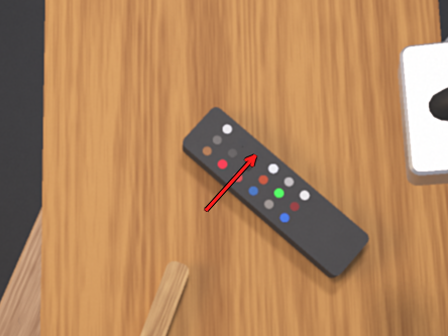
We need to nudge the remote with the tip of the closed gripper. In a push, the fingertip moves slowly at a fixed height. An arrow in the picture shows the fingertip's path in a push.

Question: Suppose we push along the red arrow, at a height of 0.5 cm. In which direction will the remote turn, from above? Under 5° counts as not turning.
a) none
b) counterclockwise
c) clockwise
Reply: c
